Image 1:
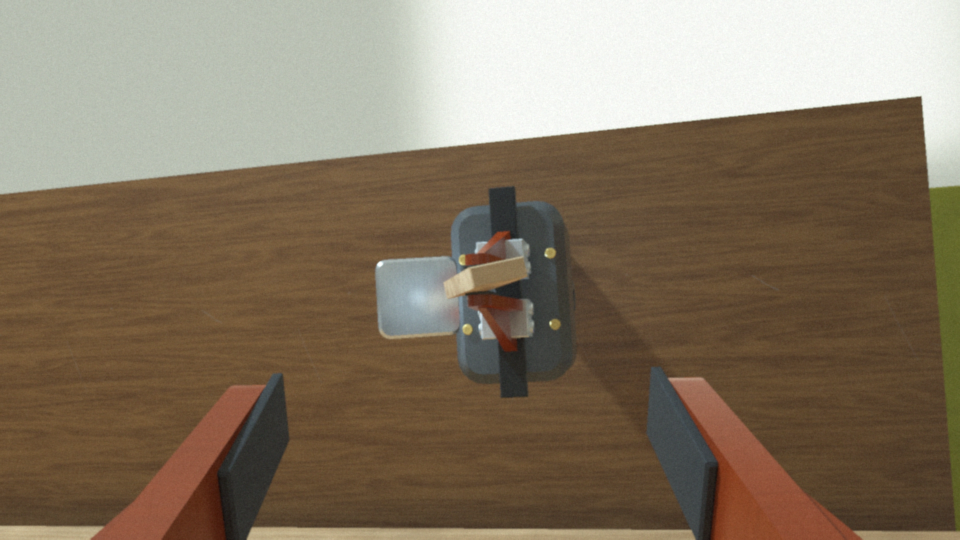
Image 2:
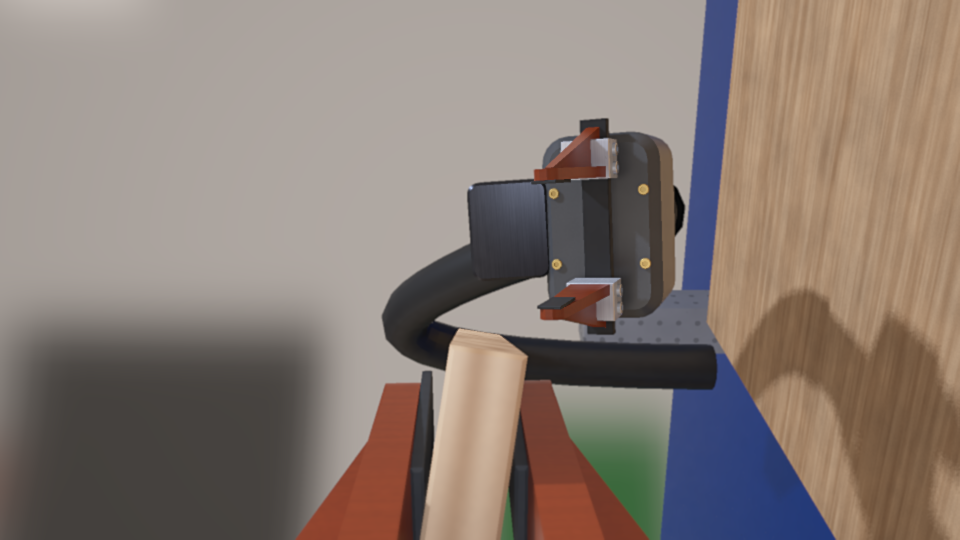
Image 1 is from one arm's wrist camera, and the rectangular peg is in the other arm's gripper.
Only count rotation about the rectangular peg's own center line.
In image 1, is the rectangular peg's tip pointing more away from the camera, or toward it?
toward
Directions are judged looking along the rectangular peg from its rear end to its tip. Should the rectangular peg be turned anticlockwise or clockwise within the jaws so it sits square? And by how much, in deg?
anticlockwise, 9.5 degrees
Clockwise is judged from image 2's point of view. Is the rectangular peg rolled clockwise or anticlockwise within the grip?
clockwise
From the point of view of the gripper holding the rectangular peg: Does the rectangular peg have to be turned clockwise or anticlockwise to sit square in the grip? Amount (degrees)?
anticlockwise, 9.5 degrees
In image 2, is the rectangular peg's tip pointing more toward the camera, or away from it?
away
